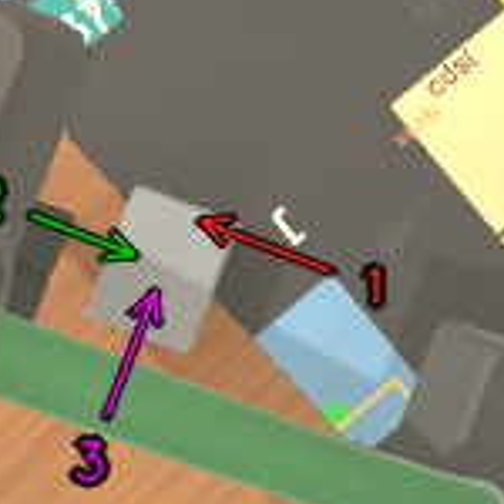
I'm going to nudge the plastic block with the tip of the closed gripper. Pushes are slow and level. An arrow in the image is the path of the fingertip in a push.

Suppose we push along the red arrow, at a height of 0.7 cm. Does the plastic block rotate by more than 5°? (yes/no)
yes
